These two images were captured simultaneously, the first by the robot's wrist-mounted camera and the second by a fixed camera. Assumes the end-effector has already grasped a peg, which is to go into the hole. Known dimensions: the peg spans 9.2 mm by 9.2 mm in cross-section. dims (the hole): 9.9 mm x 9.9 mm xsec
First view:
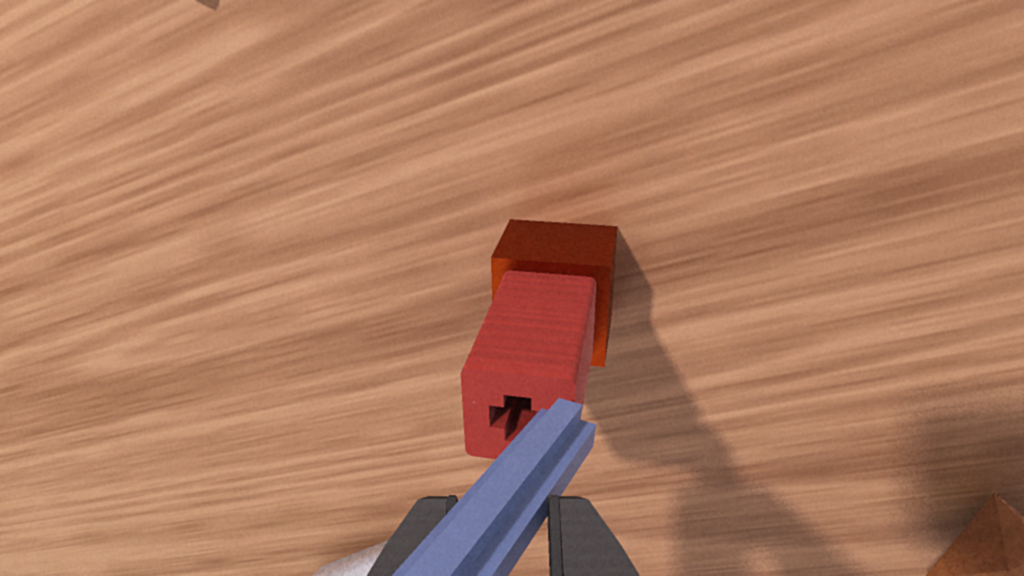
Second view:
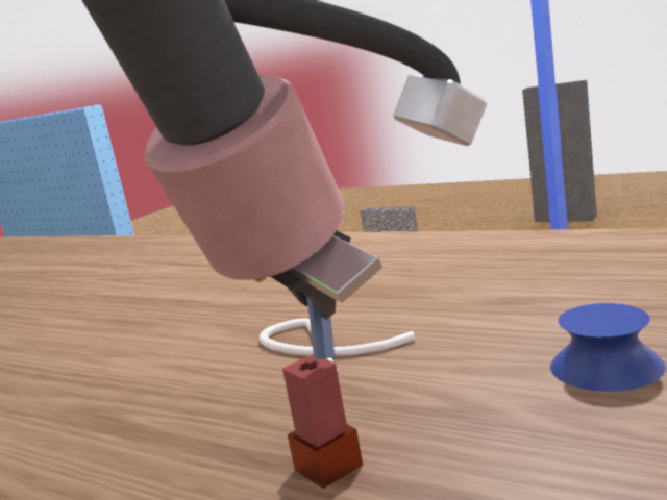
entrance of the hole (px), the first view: x=517, y=419
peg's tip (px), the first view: x=567, y=427
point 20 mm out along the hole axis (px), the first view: x=491, y=507
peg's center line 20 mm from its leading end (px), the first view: x=518, y=490
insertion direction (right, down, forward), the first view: [0.21, -0.48, 0.85]
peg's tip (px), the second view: x=324, y=358
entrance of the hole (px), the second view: x=308, y=365
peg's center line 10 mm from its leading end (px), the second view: x=322, y=336
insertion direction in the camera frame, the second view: [0.17, 0.95, 0.26]
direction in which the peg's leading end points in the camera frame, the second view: [0.11, 0.99, -0.04]
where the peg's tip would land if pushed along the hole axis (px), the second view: x=326, y=367
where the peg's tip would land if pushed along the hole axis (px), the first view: x=570, y=408

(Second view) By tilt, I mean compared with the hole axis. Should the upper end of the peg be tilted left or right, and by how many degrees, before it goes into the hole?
Left, 4 degrees

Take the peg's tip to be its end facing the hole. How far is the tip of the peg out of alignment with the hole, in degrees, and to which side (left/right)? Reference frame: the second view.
4 degrees, left

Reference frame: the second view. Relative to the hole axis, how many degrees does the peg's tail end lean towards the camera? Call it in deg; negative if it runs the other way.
-17

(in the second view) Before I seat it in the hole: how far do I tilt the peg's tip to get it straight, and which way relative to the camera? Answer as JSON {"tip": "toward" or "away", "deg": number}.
{"tip": "away", "deg": 17}

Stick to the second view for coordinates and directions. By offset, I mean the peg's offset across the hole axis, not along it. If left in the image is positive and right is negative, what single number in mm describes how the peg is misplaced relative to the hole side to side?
-7.9 mm

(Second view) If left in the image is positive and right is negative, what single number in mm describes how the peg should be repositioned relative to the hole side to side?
+7.9 mm

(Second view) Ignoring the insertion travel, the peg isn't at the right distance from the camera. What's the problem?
It's too close to the camera.

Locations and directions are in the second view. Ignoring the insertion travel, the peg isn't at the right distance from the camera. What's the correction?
Move it farther from the camera.

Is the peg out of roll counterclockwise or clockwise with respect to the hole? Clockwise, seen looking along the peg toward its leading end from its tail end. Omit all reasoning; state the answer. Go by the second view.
clockwise
